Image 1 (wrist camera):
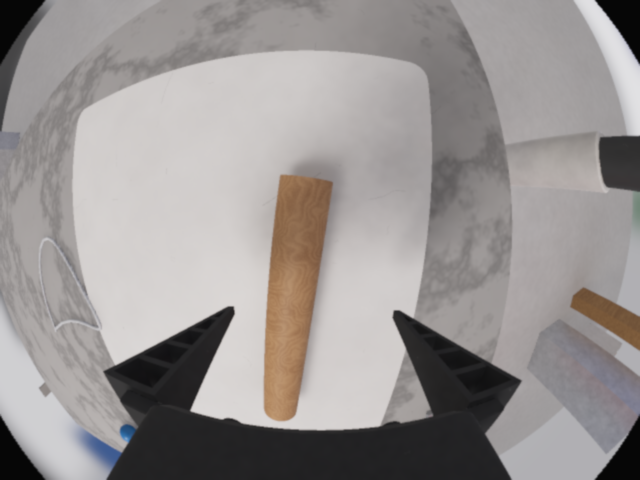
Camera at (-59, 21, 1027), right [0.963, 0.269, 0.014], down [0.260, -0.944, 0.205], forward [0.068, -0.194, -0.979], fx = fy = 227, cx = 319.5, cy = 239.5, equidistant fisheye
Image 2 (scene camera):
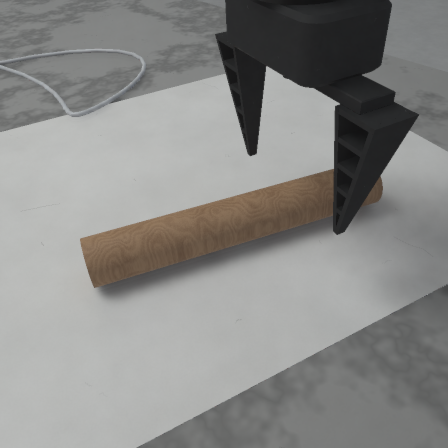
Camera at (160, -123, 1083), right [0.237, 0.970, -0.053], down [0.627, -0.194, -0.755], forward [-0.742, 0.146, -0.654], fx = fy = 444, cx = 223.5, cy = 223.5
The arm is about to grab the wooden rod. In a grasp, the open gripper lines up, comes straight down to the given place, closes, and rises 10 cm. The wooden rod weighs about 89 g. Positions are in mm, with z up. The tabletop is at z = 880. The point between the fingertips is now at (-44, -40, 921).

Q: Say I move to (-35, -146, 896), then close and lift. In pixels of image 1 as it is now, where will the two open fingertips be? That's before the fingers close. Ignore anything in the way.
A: (244, 392) and (344, 398)

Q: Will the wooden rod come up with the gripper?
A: Yes

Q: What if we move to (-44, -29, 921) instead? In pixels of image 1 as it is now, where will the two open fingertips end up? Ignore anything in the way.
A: (236, 293) and (399, 296)

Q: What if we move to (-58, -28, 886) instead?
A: (235, 263) and (364, 267)

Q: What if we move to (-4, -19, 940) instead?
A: (314, 314) and (478, 305)

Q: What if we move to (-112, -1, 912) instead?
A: (154, 211) and (292, 210)
